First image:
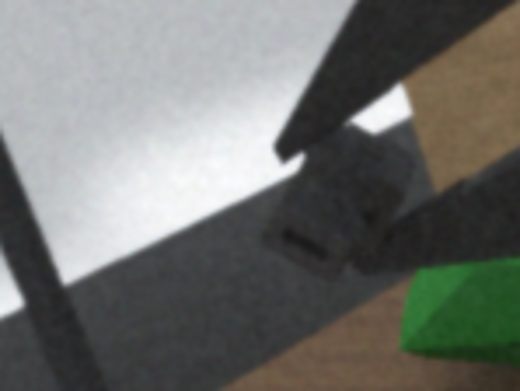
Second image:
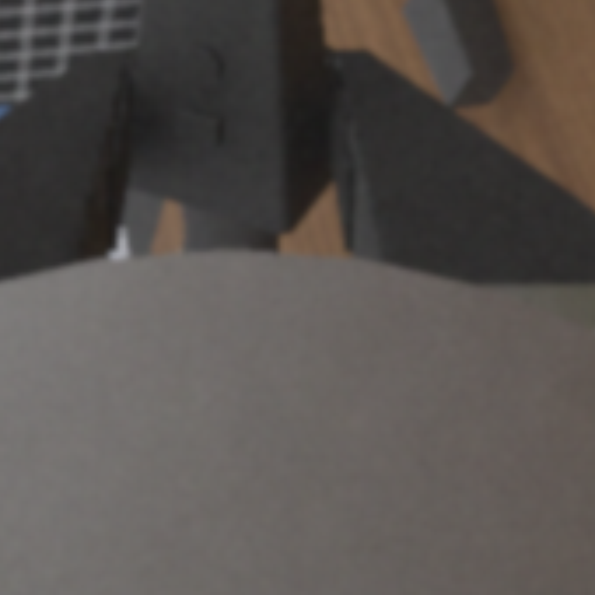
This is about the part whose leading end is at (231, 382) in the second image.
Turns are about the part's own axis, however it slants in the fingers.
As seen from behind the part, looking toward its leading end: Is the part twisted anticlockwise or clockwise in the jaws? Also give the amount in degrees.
27.8° clockwise
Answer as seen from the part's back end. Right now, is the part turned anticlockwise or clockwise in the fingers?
Clockwise
